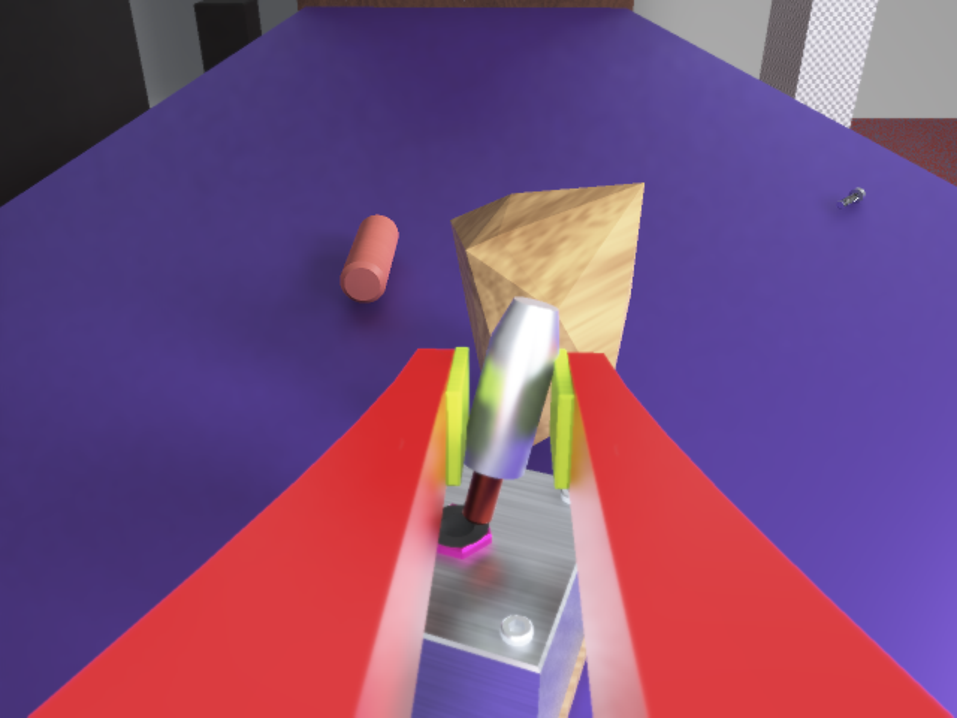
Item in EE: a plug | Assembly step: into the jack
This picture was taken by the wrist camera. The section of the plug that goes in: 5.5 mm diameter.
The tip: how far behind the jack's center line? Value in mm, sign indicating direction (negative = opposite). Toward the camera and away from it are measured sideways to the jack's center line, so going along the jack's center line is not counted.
-1

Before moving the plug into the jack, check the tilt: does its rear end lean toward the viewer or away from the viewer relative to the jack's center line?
away

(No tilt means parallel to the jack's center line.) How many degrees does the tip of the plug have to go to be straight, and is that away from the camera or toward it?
14.6°, away from the camera

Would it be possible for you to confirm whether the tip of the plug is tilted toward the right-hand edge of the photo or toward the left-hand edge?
It is tilted toward the left-hand edge.

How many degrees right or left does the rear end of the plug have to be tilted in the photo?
14.7° left.

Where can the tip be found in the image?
(476, 519)

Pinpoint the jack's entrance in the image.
(457, 525)

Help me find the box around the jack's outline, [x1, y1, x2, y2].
[440, 514, 474, 537]

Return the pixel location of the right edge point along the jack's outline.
(474, 525)

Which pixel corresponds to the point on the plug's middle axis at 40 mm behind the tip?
(535, 305)

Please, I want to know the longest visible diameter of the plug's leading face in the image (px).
21 px

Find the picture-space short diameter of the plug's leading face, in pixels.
9 px

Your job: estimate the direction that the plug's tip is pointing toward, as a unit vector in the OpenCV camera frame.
[-0.25, 0.94, 0.23]

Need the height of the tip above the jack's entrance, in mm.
2 mm

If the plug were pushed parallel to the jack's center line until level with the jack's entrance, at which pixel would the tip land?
(476, 529)
